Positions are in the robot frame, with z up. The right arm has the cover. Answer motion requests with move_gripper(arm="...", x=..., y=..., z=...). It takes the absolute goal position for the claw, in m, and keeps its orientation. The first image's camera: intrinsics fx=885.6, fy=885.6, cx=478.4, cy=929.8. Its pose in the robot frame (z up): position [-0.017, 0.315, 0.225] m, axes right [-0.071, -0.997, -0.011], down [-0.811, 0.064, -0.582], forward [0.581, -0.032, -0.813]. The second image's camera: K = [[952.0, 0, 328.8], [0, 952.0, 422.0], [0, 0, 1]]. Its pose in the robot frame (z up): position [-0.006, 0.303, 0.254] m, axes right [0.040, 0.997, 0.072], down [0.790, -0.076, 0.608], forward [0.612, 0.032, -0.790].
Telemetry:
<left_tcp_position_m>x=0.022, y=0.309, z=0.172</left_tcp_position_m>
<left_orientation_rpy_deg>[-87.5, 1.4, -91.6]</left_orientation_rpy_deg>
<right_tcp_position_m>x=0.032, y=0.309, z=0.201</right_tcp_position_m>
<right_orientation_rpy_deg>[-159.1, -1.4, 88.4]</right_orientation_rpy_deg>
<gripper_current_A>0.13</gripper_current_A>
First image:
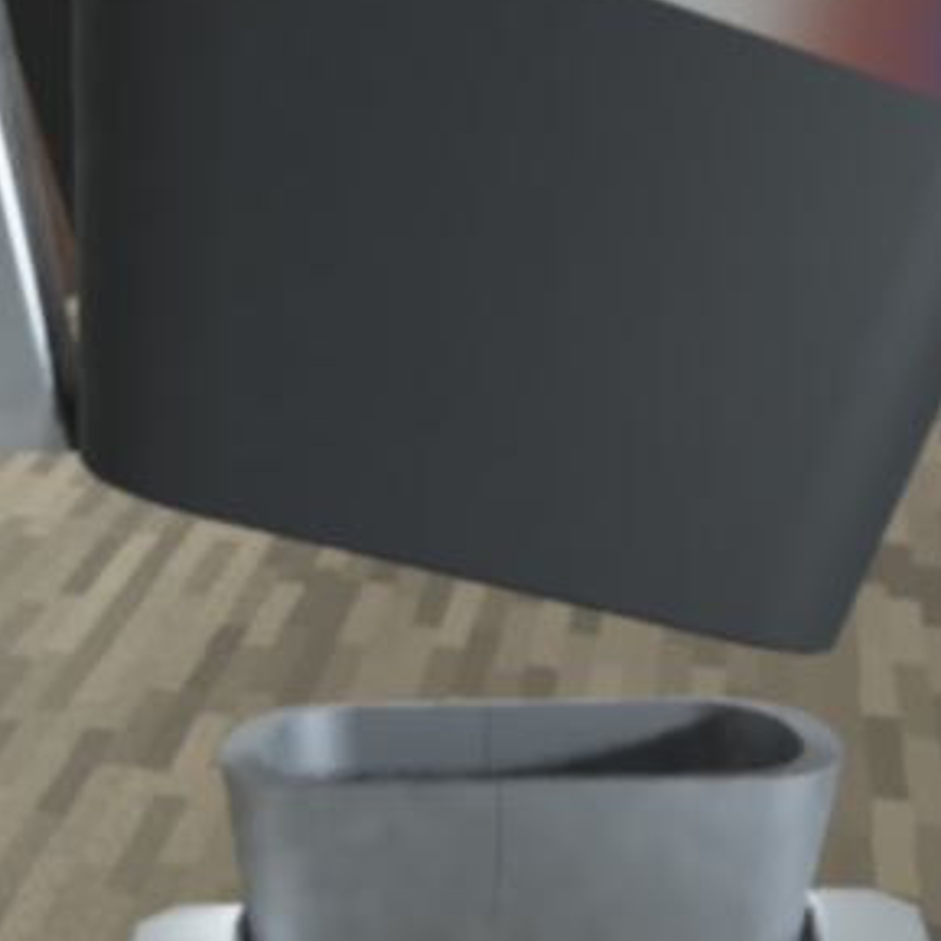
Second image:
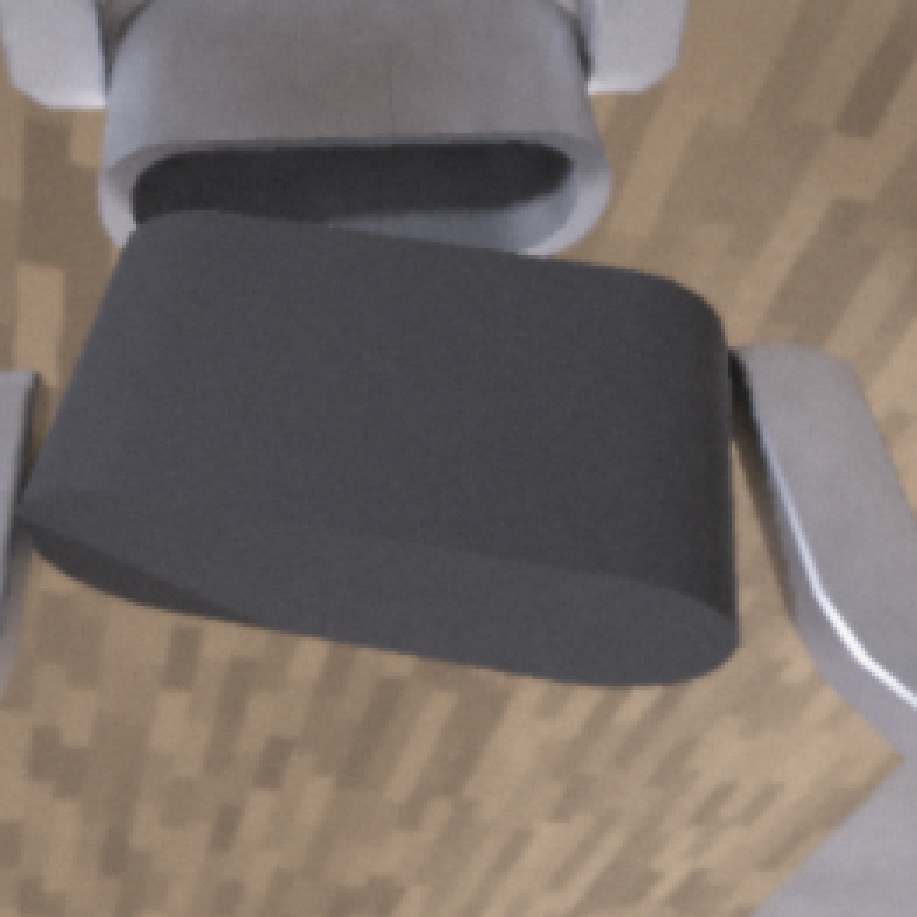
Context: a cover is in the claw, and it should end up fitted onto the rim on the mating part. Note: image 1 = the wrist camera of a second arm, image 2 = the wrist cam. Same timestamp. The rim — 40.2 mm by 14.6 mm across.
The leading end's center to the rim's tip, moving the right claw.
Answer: move_gripper(arm="right", x=0.028, y=0.306, z=0.190)
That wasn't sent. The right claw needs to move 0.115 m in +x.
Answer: move_gripper(arm="right", x=0.147, y=0.309, z=0.201)
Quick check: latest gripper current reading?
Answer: 0.13 A
